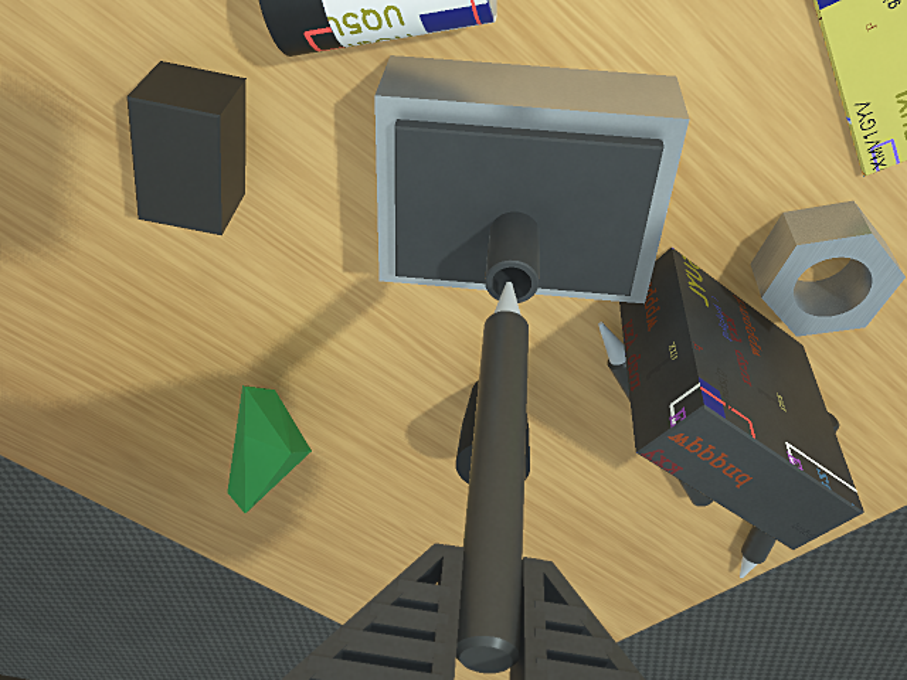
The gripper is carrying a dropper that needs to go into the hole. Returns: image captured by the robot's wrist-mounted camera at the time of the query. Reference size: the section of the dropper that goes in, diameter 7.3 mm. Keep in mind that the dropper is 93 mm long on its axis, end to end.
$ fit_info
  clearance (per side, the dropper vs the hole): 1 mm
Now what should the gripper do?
It's lined up and straight, so slide it straight in.
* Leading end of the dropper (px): (509, 284)
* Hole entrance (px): (511, 283)
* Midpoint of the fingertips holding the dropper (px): (490, 564)
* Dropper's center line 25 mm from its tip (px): (504, 355)
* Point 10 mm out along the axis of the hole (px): (510, 309)
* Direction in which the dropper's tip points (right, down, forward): [0.09, -0.64, 0.76]
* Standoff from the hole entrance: 1 mm
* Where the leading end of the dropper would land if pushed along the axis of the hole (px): (509, 281)
